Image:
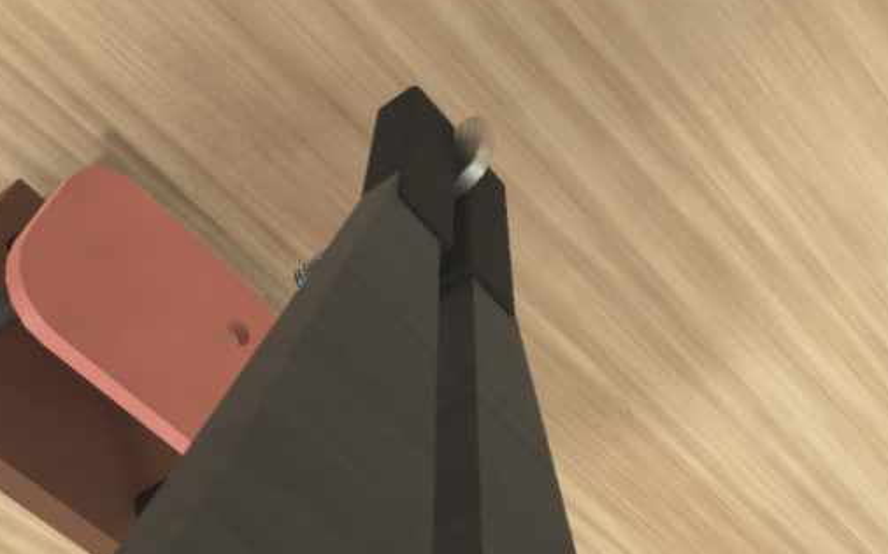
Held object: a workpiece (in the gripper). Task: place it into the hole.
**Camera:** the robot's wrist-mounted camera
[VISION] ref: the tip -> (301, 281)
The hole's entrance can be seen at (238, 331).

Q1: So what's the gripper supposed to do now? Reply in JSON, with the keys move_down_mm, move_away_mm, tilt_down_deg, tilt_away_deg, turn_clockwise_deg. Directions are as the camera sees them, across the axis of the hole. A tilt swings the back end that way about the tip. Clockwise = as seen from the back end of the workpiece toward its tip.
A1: {"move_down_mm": 1.2, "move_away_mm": 2.8, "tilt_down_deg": 4, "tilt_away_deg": 5, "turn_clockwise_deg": 0}

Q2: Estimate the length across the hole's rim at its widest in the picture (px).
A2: 31

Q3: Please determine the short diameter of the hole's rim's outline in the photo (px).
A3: 19

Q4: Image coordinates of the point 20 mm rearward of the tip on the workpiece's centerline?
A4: (389, 212)

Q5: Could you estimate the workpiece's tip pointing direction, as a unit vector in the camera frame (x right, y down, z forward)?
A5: [-0.74, 0.60, 0.31]

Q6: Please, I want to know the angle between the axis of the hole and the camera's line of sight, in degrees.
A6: 55

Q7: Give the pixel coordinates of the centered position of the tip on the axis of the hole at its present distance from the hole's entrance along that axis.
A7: (312, 283)

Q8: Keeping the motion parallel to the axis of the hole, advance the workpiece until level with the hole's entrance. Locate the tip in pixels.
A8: (225, 331)
